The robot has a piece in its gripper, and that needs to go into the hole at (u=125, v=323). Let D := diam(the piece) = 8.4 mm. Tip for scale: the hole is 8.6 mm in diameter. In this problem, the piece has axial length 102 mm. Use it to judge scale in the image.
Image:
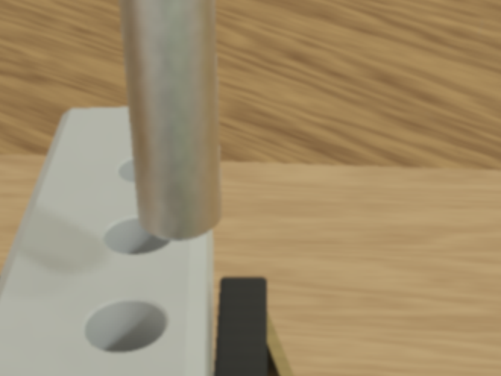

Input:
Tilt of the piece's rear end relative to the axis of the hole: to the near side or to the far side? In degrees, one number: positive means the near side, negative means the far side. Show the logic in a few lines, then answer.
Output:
If it were straight, the piece would be seen about 58° from end-on
It's seen about 58° from end-on
Its rear end leans 58 - 58 = 0°
Final answer: 0
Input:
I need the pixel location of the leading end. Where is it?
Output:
[180, 222]
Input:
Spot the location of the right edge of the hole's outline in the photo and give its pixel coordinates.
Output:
[166, 318]
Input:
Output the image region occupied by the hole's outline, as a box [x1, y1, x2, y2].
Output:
[84, 298, 166, 350]
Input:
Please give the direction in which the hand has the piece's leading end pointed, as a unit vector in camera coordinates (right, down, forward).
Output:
[0.00, 0.88, 0.47]
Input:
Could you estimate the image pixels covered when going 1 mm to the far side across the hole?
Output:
6.0
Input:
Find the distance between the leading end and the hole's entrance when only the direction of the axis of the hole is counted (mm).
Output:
11.8
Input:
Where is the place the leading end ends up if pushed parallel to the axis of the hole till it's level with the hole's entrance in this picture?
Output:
[186, 315]
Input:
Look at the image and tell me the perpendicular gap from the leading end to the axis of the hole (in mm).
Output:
6.5
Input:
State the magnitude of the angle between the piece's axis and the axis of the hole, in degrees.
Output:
0
